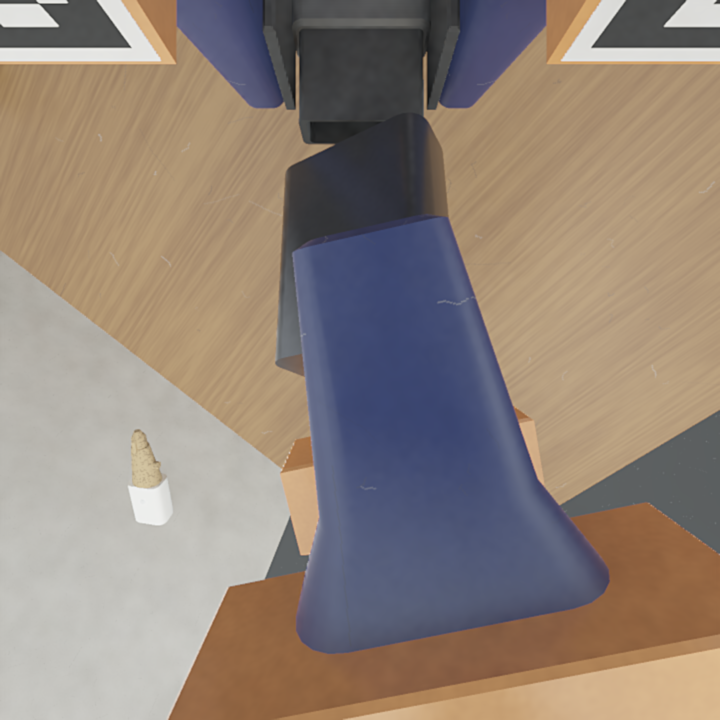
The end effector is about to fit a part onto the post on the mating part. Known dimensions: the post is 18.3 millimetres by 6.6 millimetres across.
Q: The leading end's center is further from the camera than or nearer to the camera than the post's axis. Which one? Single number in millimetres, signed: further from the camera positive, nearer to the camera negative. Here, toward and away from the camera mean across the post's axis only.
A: -2.0
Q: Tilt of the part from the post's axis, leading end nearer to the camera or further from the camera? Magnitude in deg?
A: further, 16°
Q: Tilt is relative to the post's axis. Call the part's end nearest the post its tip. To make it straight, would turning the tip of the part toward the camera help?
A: Yes
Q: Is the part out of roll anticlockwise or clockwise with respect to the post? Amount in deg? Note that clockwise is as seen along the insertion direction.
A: anticlockwise, 30°
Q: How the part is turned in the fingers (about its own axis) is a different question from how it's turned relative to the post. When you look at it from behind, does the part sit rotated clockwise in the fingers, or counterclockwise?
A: counterclockwise
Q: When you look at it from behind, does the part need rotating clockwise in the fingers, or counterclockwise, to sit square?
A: clockwise
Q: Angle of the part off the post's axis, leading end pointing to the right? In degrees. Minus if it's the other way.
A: -1
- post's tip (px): (361, 132)
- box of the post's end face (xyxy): [297, 119, 424, 144]
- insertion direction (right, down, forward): [0.00, -1.00, 0.03]
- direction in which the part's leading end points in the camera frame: [-0.01, -0.95, 0.31]
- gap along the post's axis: 6.1 mm
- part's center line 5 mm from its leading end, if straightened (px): (361, 199)
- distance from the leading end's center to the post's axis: 2.0 mm
